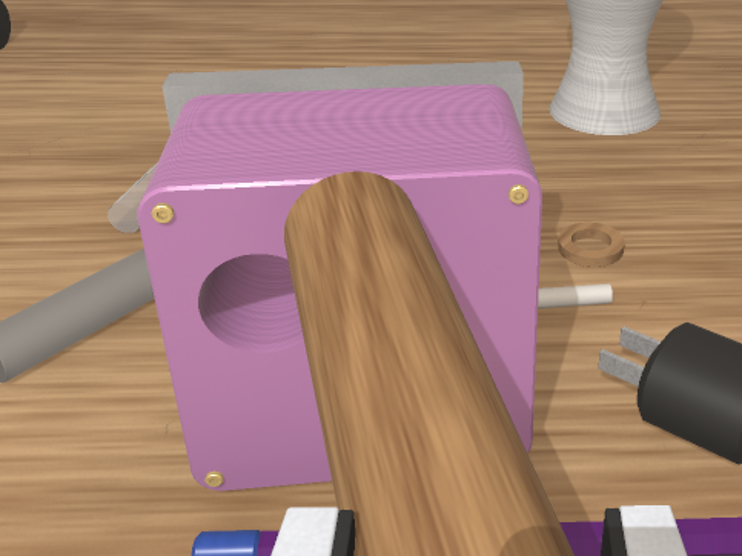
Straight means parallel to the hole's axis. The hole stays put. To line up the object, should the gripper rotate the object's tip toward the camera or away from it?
Rotate the tip 2° toward the camera.
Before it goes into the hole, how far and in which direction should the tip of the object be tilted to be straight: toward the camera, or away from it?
2° toward the camera
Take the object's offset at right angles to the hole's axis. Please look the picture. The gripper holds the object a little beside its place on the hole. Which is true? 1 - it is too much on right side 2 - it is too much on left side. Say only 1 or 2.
1
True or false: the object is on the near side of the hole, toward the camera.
True
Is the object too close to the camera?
Yes.
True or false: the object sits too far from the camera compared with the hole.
False
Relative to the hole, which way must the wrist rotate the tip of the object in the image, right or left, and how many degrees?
Right, 10 degrees
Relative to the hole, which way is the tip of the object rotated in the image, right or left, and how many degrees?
Left, 10 degrees
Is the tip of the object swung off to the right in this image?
No.
